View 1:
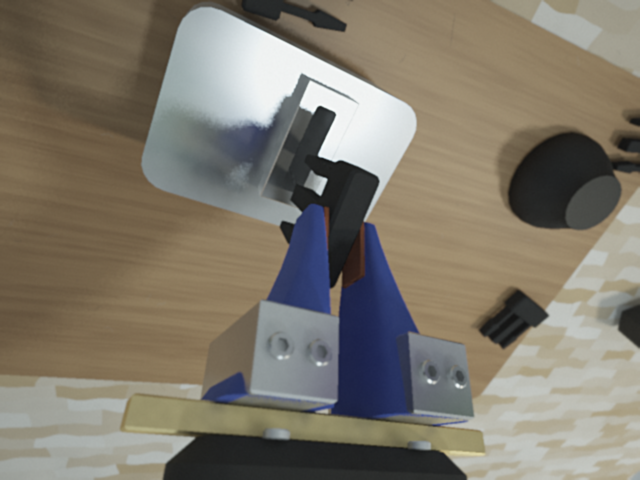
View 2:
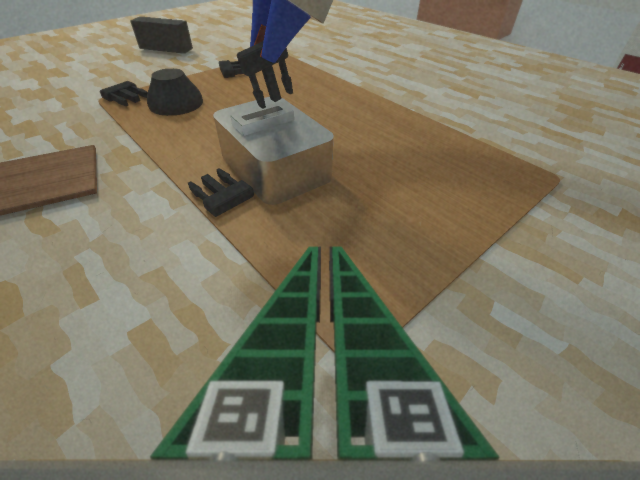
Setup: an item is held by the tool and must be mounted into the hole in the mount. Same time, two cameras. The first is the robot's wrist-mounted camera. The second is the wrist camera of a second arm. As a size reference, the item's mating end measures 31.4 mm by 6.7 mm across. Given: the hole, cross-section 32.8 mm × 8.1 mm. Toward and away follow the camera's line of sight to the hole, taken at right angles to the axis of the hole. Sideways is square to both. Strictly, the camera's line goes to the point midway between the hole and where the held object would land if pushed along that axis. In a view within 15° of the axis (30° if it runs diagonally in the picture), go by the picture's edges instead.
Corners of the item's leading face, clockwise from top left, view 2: (258, 106), (289, 90), (293, 93), (262, 109)
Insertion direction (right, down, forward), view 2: [-0.02, 0.70, 0.71]
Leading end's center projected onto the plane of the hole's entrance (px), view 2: (276, 107)
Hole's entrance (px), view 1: (308, 151)
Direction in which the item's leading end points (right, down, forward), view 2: [0.17, 0.63, 0.76]
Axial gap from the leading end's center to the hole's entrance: 0.0061 m
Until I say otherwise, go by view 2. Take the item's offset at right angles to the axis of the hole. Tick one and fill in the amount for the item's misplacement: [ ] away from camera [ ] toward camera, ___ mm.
Away from camera, 8.2 mm
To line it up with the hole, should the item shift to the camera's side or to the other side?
the camera's side
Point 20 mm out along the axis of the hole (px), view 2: (259, 86)
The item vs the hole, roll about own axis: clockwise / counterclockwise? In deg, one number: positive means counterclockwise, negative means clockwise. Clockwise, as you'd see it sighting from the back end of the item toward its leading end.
0.0
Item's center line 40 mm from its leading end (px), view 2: (260, 45)
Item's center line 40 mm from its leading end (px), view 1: (343, 232)
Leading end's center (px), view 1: (301, 194)
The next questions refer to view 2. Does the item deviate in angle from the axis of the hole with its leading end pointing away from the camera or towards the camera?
Away
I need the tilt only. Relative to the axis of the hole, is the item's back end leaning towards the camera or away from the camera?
Towards
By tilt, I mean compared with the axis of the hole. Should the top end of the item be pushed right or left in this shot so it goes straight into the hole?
Right.
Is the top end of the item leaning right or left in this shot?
Left.
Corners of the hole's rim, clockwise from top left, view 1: (317, 103), (338, 112), (299, 194), (279, 187)
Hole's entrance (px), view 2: (262, 112)
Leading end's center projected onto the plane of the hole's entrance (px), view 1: (298, 187)
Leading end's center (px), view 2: (276, 99)
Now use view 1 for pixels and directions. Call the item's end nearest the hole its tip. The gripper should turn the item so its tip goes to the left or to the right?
So the tip goes to the right.
